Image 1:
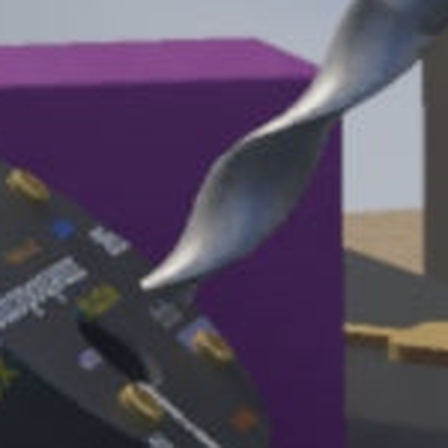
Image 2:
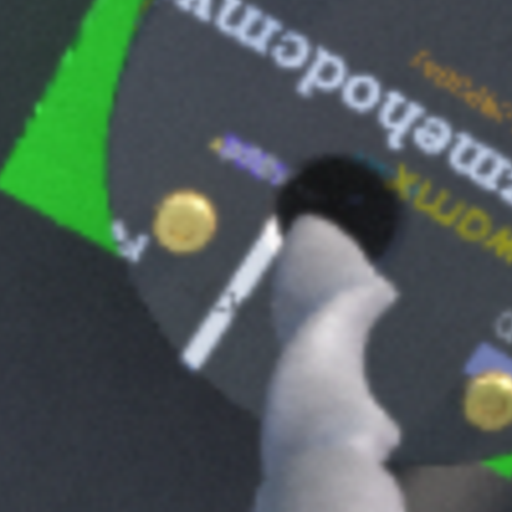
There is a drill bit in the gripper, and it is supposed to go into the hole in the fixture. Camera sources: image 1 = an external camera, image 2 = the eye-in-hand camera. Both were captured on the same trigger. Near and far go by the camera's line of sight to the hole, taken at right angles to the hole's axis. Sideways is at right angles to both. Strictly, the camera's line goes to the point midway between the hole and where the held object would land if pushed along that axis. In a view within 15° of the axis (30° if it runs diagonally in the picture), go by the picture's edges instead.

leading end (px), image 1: [167, 291]
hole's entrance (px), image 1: [119, 348]
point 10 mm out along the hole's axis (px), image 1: [162, 297]
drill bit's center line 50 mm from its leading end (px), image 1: [394, 19]
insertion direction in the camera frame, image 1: [-0.55, 0.77, 0.33]
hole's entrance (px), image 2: [336, 220]
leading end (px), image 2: [335, 261]
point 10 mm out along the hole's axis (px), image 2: [335, 257]
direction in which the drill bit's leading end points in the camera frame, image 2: [0.04, -0.52, 0.85]
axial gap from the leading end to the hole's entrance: 11 mm
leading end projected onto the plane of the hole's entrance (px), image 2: [336, 220]
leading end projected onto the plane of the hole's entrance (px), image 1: [118, 348]
